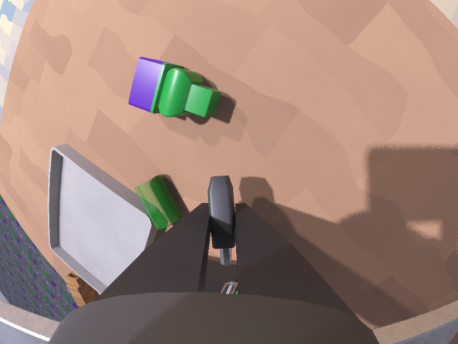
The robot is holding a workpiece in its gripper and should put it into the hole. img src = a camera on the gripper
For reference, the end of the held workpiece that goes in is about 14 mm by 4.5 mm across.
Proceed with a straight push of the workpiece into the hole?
No. Tilt the workpiece's rear end 4 degrees right and 16 degrees toward the camera, pivoting on its tip. Turn it 14 degrees clockwise, as seen from its rear end. Move the workpiece 0.6 mm right and 3.2 mm away from the camera. Then push it straight in.

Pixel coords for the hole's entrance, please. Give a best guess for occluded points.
(227, 290)

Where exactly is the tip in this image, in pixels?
(226, 260)

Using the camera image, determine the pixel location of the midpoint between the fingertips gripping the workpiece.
(223, 210)

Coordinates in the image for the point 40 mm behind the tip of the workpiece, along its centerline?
(220, 176)

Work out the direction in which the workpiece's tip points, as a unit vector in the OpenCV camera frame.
[0.07, 1.00, 0.01]

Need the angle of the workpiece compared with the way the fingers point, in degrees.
106 degrees

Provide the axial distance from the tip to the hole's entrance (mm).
23.6 mm

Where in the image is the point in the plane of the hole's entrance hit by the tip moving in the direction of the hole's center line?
(226, 294)

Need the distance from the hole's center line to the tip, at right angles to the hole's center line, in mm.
3.2 mm
